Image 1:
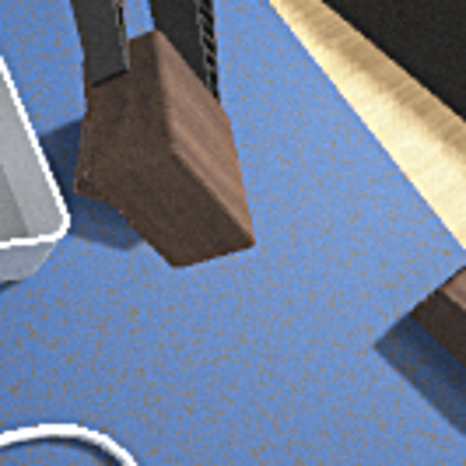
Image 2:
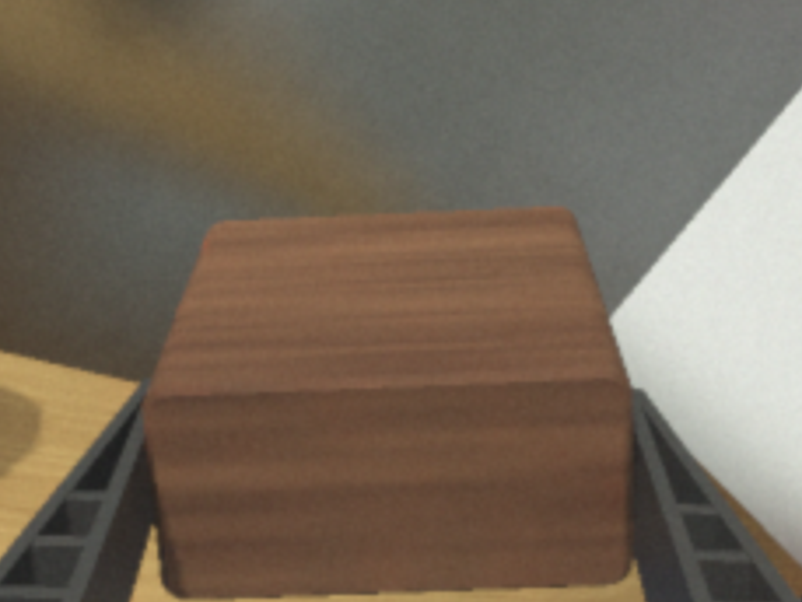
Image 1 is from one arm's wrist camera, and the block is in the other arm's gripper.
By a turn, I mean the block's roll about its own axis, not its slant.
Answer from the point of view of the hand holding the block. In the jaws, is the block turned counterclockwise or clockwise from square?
Counterclockwise

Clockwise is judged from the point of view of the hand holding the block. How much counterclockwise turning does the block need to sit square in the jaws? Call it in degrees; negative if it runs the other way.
-4

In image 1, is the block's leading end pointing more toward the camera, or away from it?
Toward
